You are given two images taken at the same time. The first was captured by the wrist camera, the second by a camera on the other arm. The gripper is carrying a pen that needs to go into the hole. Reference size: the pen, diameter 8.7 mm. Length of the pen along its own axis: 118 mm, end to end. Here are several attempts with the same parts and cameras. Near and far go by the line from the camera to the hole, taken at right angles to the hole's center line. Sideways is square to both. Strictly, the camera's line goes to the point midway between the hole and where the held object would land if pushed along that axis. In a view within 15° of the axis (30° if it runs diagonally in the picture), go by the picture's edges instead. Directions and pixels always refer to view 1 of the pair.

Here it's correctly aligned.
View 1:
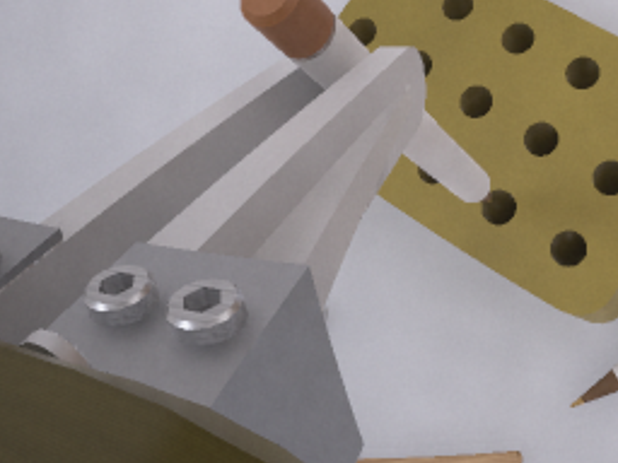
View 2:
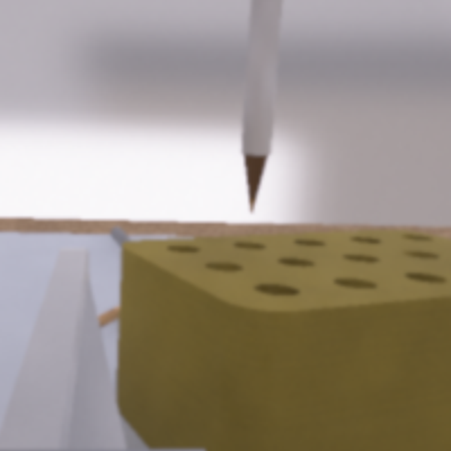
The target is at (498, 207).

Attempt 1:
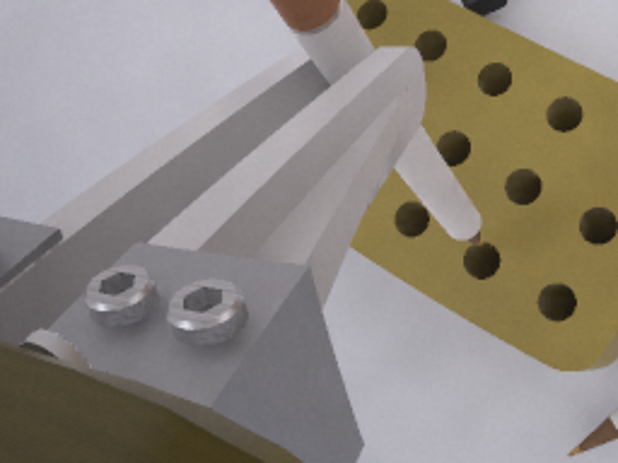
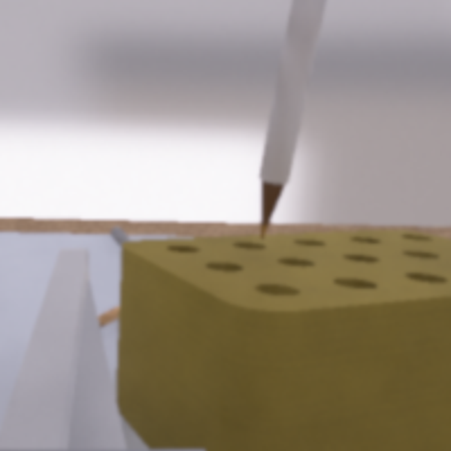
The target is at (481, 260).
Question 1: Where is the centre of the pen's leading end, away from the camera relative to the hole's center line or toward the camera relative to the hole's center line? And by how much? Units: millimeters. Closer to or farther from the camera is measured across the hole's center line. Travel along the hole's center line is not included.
1.7 mm away
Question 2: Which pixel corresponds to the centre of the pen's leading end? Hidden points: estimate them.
(479, 244)
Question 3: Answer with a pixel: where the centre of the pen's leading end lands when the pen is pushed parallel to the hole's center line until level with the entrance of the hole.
(482, 245)

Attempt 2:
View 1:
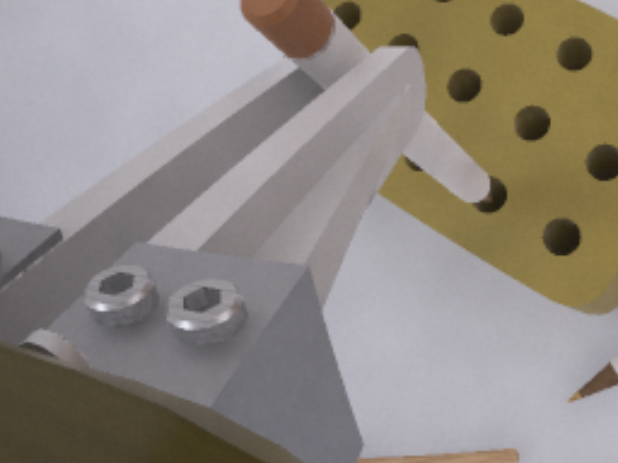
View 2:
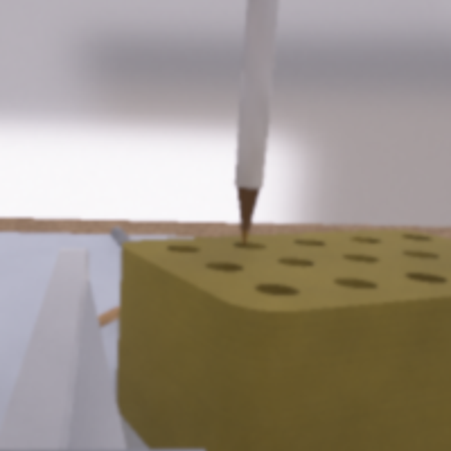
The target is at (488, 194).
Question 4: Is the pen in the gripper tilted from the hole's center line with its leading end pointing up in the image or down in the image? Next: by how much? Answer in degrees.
0.6 degrees down
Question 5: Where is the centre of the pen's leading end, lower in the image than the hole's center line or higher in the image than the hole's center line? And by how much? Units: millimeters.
1.4 mm lower
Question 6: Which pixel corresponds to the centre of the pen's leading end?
(490, 200)
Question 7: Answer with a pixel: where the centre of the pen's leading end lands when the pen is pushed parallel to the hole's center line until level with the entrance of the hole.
(490, 200)

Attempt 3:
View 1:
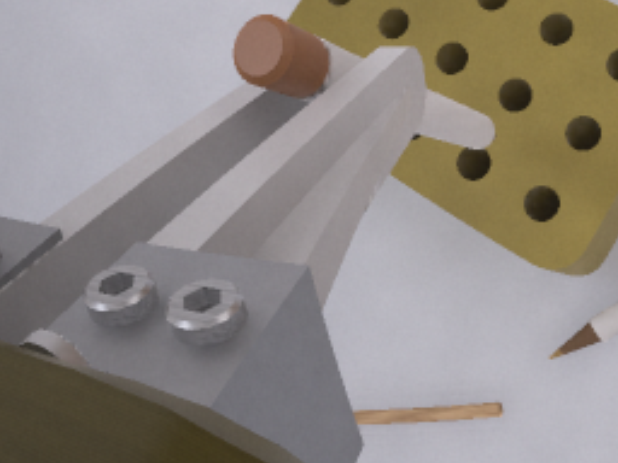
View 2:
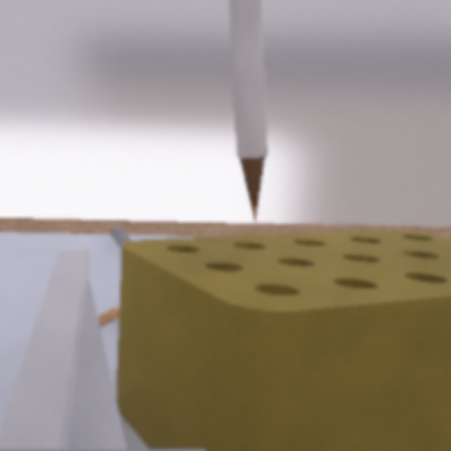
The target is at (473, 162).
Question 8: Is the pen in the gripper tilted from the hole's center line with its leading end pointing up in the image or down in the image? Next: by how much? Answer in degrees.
7.4 degrees up
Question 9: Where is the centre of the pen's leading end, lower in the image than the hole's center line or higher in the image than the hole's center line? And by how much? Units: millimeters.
5.3 mm higher
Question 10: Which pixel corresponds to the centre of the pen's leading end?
(495, 137)
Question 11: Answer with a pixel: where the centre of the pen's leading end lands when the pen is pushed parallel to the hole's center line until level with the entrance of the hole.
(502, 144)

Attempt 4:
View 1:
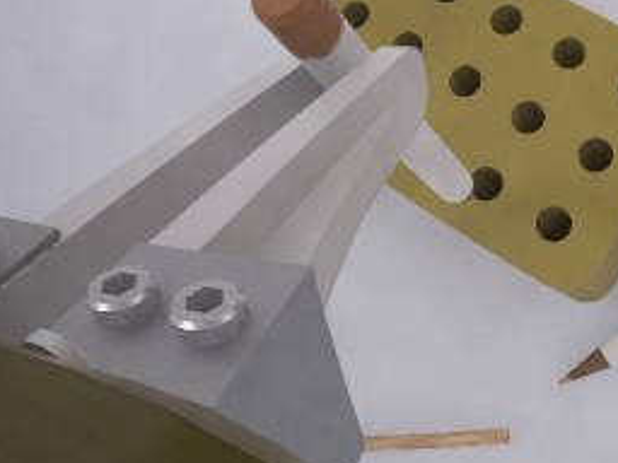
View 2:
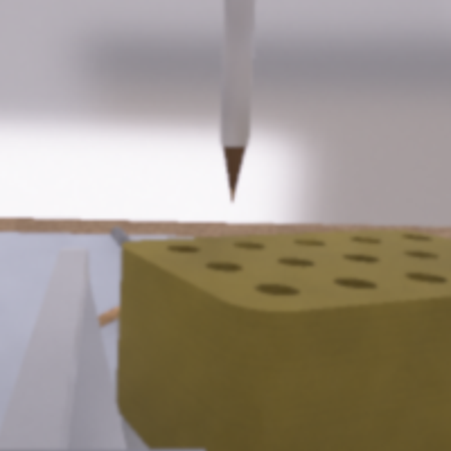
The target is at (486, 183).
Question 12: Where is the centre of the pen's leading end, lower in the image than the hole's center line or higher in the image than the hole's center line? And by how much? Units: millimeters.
7.0 mm lower
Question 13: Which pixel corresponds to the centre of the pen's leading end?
(469, 199)
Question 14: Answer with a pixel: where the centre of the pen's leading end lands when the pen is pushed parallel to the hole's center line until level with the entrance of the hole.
(481, 208)
